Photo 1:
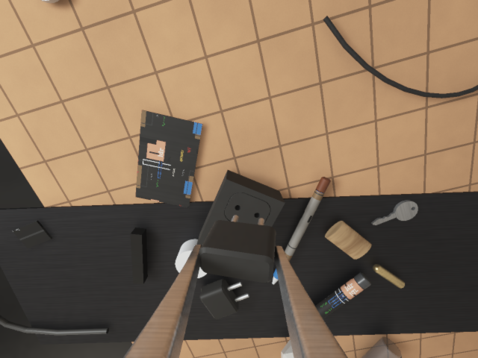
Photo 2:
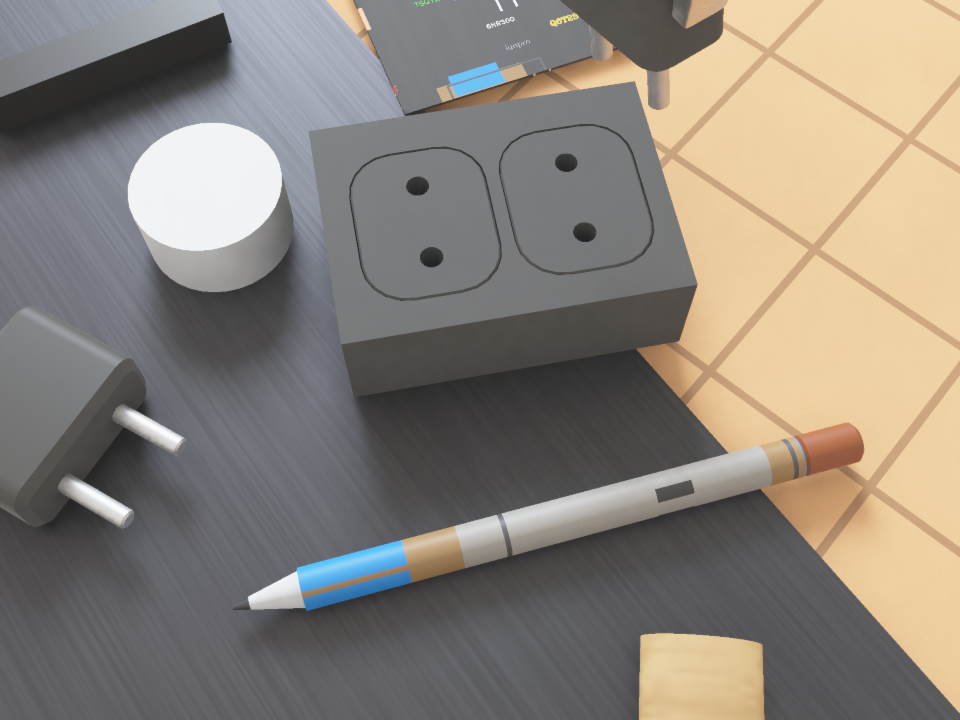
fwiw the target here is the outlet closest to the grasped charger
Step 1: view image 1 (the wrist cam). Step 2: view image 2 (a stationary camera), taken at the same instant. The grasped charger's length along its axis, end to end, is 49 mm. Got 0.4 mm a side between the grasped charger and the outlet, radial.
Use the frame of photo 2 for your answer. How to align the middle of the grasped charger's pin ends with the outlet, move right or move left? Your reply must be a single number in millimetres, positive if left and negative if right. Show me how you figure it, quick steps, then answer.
Tip at [630, 79], outlet at [575, 196]
Gap along the axis ≈ 32.1 mm
Pushed straight in, it lands at [614, 171]
Its miss has a component of 35.0 px right
Scale that way ≈ 4.44 px/mm
Offset = 35.0 / 4.44 = 7.9 mm
Answer: 7.9
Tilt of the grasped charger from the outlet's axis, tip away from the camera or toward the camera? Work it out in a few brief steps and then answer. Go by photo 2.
Tip at [630, 79]
10 mm back along its center line: [627, 40]
If it were straight, that would be at [635, 45]
The difference has a component of 4.8 px away from the camera
At about 3.98 px/mm, that's 4.8 / 3.98 = 1.2 mm
Its tail end leans asin(1.2 / 10) = 7° that way, so its tip points toward the camera
Answer: Toward
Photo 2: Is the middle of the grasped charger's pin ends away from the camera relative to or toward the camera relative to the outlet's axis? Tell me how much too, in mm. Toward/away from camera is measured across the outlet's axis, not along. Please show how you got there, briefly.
Photo 2: tip at [630, 79], outlet at [575, 196]
Photo 1: tip at [248, 218], outlet at [247, 211]
Let g be the gap along the axis, d the offset away from photo 2's camera, and s the offset to the right in photo 2
s ≈ 7.9 mm
In photo 2 it looks 24.7 mm out along the axis: 0.56 g + 0.83 d - 0.02 s = 24.7
In photo 1 it looks 5.3 mm out along the axis: 0.48 g - 0.66 d - 0.58 s = 5.3
Solving: g = 32.0 mm, d = 8.3 mm
Answer: 8.3 mm away
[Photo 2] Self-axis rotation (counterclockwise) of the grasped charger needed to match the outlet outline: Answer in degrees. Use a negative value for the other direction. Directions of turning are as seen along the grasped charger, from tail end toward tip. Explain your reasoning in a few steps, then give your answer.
Across its tip, its midline runs from [621, 83] to [638, 74]
Matched to the outlet, that would run from [620, 81] to [640, 76]
So it's rolled about 23° counterclockwise
Answer: -23
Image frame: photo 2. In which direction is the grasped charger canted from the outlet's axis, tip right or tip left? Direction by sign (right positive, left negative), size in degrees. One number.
10
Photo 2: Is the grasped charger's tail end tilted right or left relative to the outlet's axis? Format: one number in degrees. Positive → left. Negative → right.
10
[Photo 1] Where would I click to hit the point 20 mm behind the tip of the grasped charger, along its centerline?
[243, 235]
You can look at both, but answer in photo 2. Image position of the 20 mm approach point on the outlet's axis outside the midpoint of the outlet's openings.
[581, 143]
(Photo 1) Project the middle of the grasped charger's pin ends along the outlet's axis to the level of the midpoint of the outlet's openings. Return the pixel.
[247, 200]
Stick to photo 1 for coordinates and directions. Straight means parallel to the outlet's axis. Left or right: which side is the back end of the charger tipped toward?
Left
